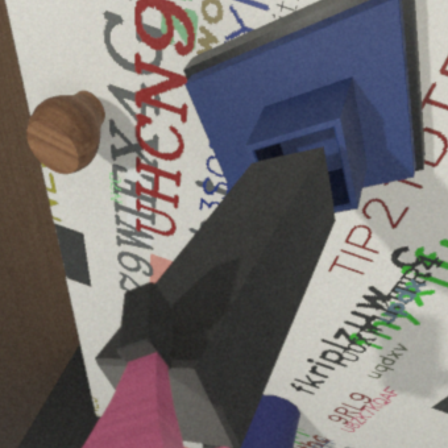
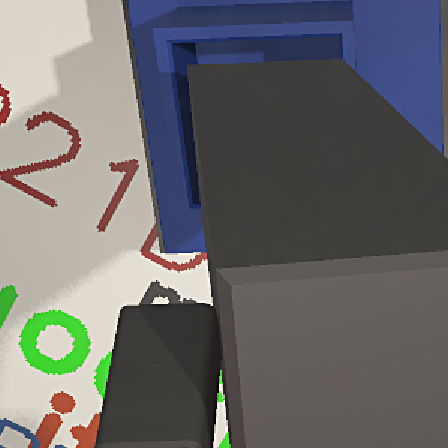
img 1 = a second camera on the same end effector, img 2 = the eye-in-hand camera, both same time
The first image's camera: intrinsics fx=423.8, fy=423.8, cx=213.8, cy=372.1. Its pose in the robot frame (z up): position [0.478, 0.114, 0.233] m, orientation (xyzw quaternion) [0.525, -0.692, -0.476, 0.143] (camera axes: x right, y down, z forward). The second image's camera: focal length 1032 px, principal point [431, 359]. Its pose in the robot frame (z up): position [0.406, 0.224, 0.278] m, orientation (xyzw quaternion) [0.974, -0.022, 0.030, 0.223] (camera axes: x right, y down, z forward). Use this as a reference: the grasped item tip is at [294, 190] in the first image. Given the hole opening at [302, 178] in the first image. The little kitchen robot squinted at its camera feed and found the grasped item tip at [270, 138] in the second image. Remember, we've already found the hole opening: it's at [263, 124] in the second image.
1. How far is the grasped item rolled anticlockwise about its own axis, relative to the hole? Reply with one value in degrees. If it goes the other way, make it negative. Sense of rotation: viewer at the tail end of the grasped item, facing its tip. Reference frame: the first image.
-2
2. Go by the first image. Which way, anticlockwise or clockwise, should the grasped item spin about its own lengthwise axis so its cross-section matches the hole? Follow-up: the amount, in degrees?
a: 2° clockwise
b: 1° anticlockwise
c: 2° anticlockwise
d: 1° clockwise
c
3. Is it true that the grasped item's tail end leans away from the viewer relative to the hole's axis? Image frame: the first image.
No
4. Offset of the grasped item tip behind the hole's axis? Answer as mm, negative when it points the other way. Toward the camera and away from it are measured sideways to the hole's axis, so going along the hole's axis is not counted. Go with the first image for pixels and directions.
-2.1
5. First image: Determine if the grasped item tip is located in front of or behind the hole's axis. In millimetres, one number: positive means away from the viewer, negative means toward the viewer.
-2.1
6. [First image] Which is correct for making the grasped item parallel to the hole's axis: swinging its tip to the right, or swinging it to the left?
Left
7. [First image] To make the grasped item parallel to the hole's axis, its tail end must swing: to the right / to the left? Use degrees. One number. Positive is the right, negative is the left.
6
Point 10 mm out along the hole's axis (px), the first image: [298, 192]
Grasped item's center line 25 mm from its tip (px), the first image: [277, 220]
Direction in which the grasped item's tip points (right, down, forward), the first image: [0.38, -0.70, 0.61]
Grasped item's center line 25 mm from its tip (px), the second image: [283, 168]
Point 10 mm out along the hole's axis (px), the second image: [259, 135]
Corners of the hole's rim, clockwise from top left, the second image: [170, 44], [338, 37], [349, 198], [192, 205]
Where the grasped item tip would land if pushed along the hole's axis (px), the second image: [275, 123]
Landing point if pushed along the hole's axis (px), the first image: [301, 173]
